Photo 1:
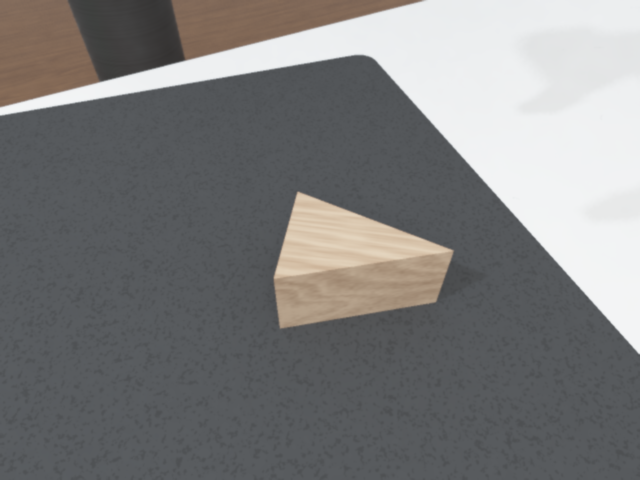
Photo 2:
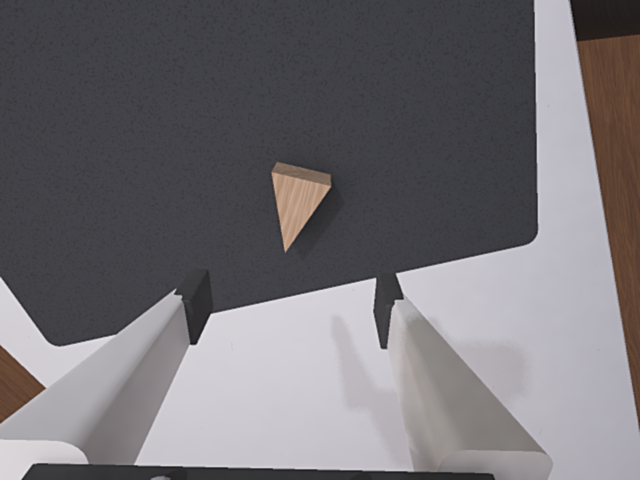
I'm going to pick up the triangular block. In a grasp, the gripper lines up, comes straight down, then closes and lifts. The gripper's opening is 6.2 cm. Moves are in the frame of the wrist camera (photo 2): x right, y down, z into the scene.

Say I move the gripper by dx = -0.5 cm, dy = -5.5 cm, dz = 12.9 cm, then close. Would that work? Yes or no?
Yes

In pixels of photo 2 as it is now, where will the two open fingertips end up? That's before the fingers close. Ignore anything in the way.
[256, 190] and [340, 192]

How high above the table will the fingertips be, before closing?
1.0 cm
